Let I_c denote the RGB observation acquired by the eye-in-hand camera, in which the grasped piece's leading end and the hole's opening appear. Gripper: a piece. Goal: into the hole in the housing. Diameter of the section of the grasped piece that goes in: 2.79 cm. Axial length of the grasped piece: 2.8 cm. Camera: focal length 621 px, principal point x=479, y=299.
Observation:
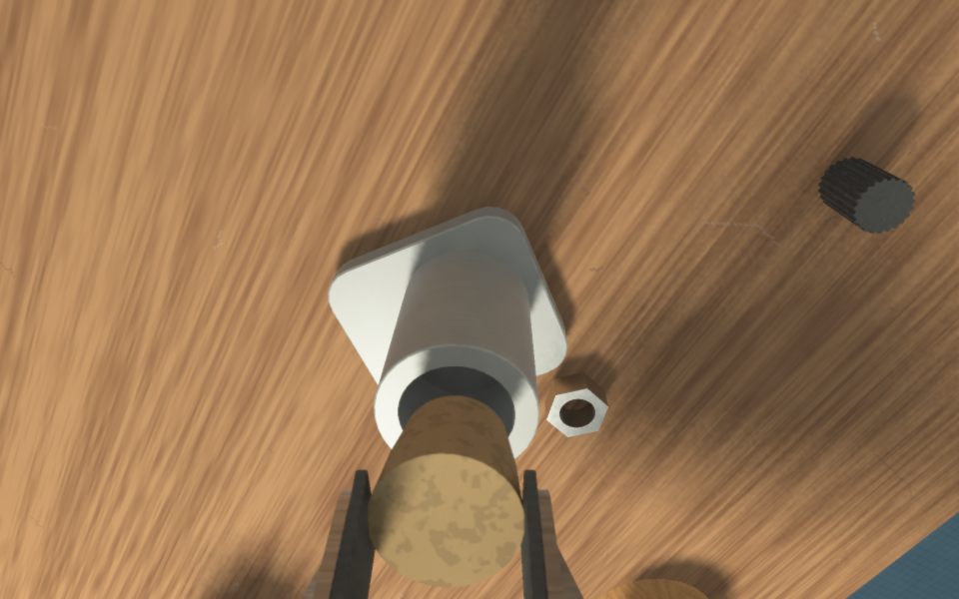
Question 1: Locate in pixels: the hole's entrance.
x=456, y=415
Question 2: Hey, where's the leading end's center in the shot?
x=455, y=443
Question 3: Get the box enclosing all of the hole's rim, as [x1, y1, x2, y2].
[397, 366, 515, 460]
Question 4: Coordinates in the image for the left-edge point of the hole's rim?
x=397, y=410
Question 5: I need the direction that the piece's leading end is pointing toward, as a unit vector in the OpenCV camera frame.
[0.03, -0.31, 0.95]
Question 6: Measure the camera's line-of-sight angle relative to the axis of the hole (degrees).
38°
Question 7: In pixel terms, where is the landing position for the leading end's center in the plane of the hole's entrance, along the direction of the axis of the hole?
x=458, y=415
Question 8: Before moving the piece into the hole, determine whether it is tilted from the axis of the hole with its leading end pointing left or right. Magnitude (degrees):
Right, 1°
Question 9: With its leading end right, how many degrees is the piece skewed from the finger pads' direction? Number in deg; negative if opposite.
2
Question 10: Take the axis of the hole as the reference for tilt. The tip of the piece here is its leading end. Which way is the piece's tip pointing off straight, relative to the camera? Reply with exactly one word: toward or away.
away
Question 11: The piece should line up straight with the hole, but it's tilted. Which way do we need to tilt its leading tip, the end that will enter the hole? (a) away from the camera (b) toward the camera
b
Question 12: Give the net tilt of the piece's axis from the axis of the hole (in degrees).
10°
